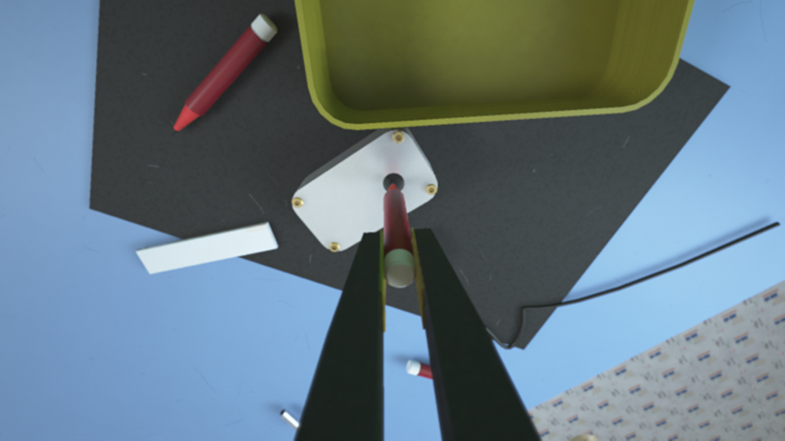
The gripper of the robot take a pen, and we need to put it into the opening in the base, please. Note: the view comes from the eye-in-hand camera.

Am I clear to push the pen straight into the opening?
No. Shift the pen 1 mm right. Then slide it straight in.

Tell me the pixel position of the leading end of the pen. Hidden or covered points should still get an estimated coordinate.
(392, 183)

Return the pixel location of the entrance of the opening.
(393, 183)

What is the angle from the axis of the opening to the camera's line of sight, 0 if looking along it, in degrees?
19

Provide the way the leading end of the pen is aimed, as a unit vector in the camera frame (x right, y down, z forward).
[-0.03, -0.44, 0.90]

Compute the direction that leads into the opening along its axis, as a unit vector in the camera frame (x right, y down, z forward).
[-0.02, -0.43, 0.90]

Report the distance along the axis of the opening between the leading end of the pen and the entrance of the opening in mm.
1 mm

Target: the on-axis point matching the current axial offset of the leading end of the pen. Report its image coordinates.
(393, 184)
